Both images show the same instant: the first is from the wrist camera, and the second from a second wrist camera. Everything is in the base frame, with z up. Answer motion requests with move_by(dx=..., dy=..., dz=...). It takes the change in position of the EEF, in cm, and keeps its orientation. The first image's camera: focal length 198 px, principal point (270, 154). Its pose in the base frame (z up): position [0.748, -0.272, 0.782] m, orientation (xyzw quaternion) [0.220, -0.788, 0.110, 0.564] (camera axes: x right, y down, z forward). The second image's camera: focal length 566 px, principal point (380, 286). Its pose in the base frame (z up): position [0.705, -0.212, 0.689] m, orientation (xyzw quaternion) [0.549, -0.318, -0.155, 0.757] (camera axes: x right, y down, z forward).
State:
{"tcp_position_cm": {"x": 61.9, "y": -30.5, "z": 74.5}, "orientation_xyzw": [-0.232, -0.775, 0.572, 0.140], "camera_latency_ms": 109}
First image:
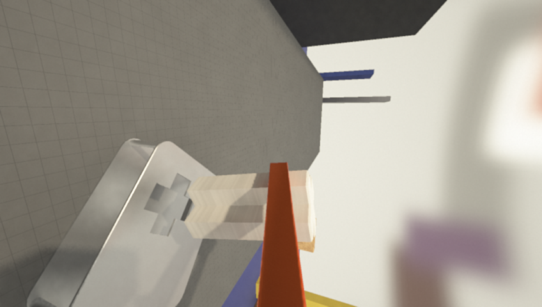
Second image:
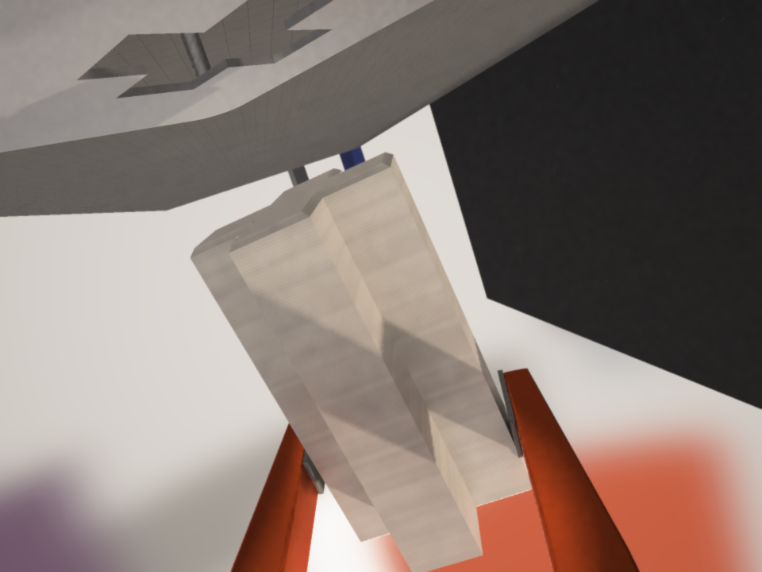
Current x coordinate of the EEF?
61.9 cm
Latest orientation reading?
[-0.232, -0.775, 0.572, 0.140]
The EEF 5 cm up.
move_by(dx=0.0, dy=0.0, dz=5.0)
